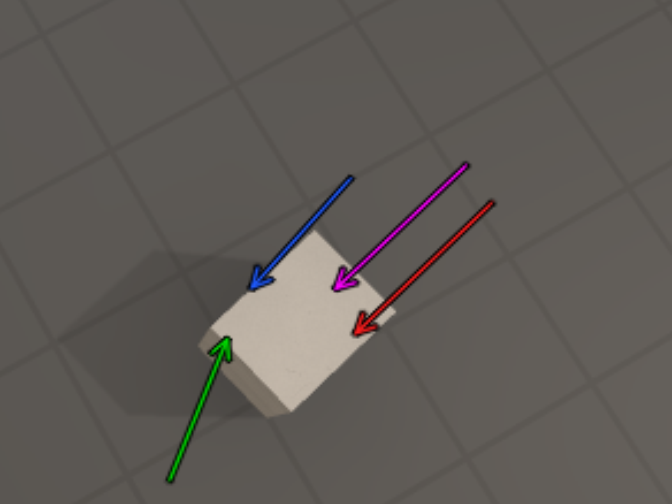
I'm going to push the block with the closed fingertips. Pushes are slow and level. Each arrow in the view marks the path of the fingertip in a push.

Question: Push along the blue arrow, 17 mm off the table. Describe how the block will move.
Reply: It slides, and turns counterclockwise by about 55° (seen from above).
